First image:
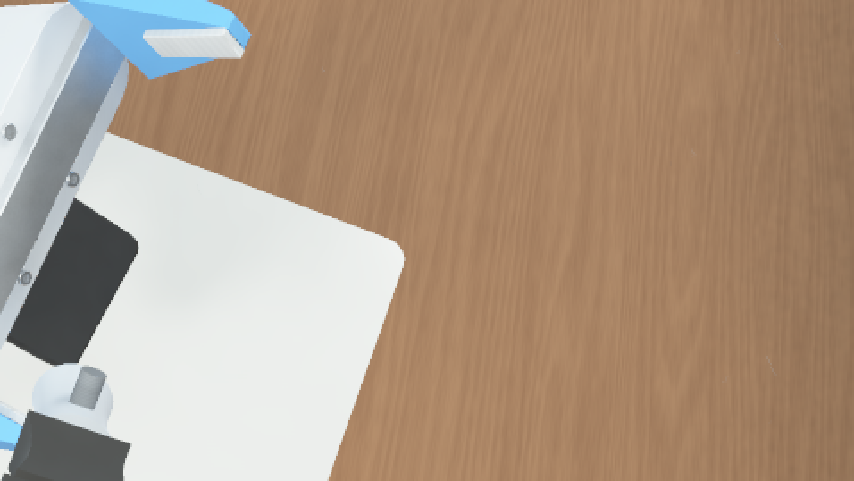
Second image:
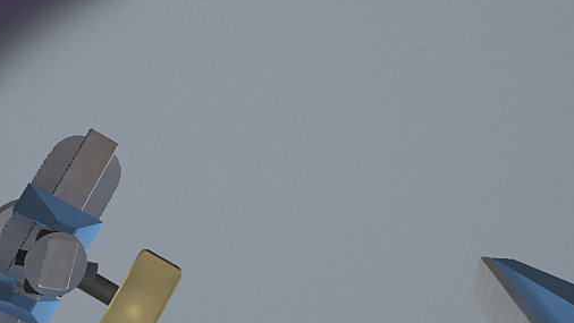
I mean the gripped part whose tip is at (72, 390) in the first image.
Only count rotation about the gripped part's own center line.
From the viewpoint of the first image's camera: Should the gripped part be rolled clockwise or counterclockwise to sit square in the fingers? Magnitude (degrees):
Counterclockwise, 15 degrees

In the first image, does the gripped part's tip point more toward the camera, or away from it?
Away

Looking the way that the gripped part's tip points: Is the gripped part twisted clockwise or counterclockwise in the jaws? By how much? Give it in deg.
Clockwise, 15 degrees
